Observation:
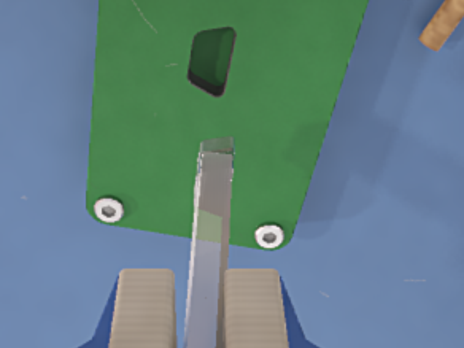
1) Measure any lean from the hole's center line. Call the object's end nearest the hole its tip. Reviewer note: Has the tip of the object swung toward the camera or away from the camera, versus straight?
The tip has swung 12° toward the camera.
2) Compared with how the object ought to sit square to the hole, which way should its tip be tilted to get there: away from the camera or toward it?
Away from the camera
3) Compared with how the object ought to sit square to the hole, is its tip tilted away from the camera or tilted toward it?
Toward it
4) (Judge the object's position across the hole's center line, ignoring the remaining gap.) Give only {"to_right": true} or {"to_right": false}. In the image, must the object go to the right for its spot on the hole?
{"to_right": false}
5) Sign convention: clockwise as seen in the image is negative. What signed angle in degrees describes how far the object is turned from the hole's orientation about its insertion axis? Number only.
3
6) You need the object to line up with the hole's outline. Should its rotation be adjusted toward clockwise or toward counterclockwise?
It should be adjusted toward clockwise.
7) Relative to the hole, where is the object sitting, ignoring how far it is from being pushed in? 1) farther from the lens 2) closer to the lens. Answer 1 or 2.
1
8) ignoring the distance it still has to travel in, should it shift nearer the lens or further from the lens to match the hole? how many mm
nearer the lens, 10.7 mm
